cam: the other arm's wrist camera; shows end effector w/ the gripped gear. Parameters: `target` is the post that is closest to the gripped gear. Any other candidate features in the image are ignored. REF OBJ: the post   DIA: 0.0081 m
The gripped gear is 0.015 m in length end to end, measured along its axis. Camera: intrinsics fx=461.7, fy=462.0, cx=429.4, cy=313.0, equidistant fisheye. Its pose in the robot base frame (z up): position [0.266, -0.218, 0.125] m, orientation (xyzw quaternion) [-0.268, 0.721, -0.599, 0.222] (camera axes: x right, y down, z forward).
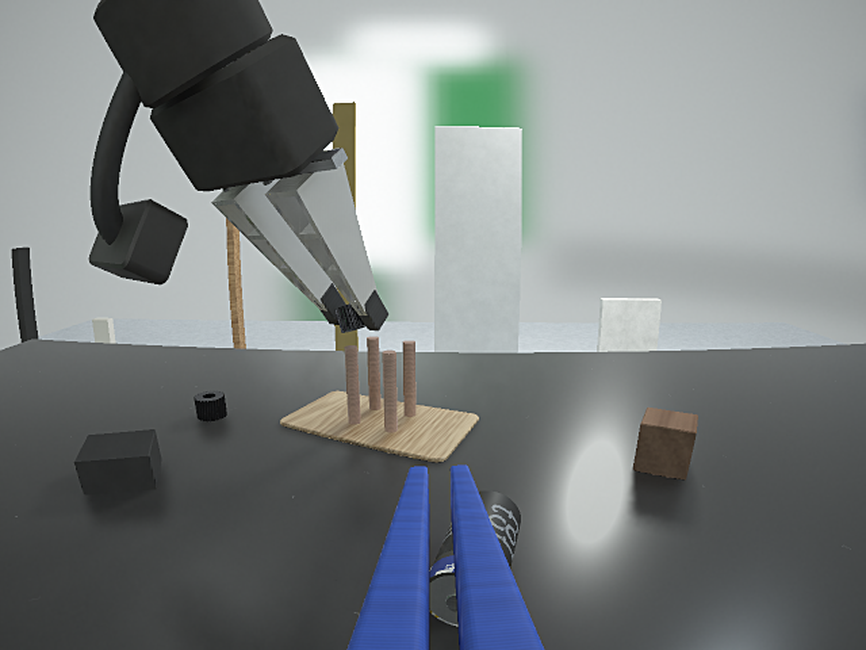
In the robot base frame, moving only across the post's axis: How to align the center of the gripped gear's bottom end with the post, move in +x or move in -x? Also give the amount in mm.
-x, 0.8 mm

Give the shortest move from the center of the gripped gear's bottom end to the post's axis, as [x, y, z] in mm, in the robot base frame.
[-0.8, 7.5, 0.0]

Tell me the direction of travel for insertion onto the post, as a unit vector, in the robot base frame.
[0.00, 0.00, -1.00]

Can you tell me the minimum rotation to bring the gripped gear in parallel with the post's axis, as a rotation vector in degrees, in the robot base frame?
[1, -22, 0]

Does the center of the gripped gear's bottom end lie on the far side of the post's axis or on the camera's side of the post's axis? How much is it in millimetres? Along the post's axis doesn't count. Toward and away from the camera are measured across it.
Hard to tell from this view: probably between 2.0 mm to the far side and 16.0 mm to the far side. A closer look or another angle would help.

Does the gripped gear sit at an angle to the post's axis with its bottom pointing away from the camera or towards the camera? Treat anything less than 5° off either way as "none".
towards

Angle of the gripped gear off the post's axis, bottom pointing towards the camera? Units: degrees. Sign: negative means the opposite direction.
16.8

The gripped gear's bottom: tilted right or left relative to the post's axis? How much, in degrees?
right, 15.1°

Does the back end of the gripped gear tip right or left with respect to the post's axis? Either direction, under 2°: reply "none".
left
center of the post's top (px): (350, 347)
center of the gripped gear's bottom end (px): (358, 328)
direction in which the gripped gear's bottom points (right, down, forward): [0.30, 0.95, -0.06]
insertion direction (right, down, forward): [0.00, 0.98, 0.18]

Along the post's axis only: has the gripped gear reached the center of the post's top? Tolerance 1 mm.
no
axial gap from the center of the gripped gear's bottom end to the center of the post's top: 10.6 mm
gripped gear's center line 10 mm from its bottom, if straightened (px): (358, 312)
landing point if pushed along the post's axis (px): (359, 344)
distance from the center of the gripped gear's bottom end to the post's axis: 7.5 mm
